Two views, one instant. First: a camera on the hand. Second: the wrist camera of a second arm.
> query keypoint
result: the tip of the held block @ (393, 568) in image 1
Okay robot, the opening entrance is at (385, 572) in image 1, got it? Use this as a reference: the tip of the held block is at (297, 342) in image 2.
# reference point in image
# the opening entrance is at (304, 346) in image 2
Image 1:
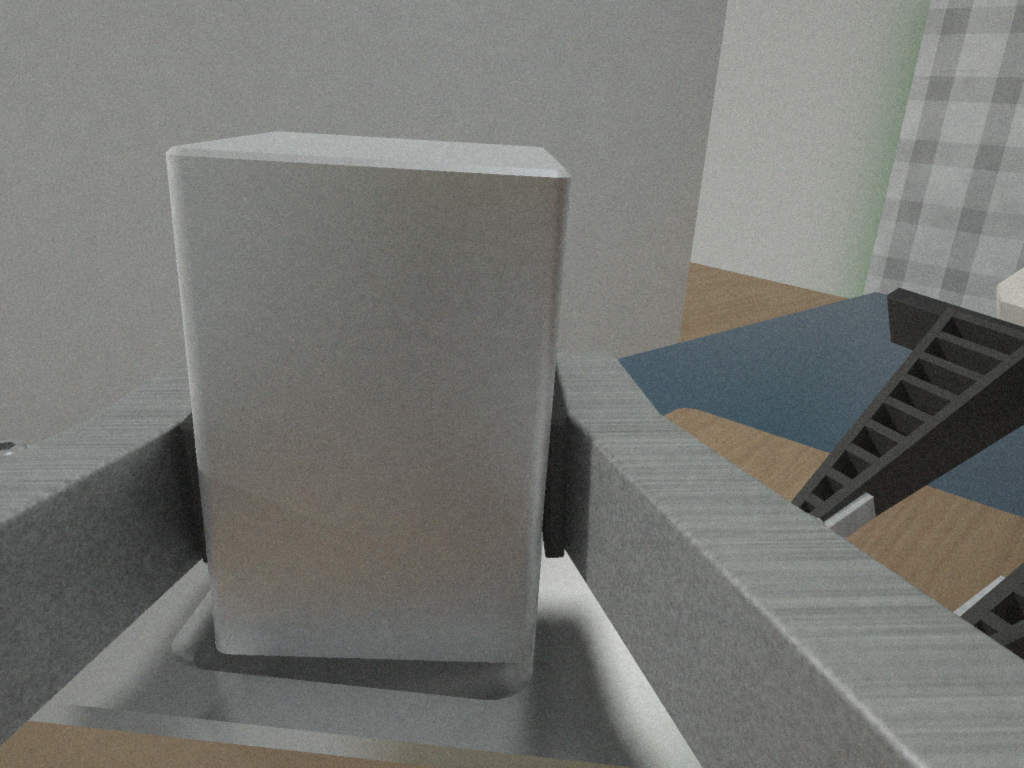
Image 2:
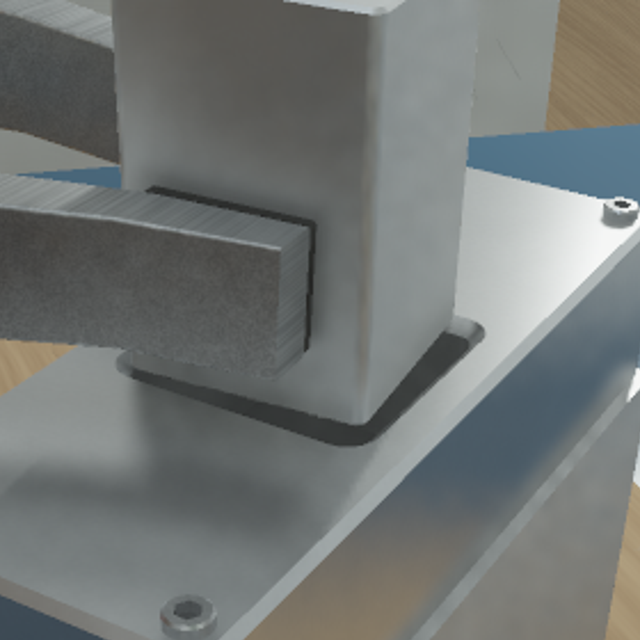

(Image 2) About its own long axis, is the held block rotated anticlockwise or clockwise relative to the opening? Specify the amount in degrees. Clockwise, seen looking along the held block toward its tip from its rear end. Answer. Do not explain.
Anticlockwise, 6 degrees
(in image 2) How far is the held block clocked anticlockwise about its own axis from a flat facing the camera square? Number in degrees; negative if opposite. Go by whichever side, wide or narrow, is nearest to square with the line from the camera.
-25
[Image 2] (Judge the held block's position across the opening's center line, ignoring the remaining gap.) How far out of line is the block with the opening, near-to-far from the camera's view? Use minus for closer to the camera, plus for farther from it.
-0.7 mm
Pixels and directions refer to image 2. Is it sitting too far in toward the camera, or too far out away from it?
Too far in toward the camera
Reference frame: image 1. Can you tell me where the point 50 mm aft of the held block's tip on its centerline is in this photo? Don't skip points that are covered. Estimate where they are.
(394, 165)
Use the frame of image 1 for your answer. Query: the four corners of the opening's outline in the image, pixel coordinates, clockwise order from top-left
(298, 492), (531, 514), (512, 688), (181, 653)
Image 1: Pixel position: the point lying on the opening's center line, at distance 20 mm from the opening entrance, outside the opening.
(385, 431)
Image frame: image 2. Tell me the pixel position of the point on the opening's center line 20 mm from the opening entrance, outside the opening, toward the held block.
(307, 211)
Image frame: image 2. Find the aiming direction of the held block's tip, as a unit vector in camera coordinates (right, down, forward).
[-0.03, 0.81, 0.59]
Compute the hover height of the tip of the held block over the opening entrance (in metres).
0.0010 m
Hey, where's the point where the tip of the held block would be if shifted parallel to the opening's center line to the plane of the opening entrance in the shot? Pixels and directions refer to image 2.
(297, 349)
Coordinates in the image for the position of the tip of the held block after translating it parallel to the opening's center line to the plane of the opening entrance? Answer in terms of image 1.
(393, 575)
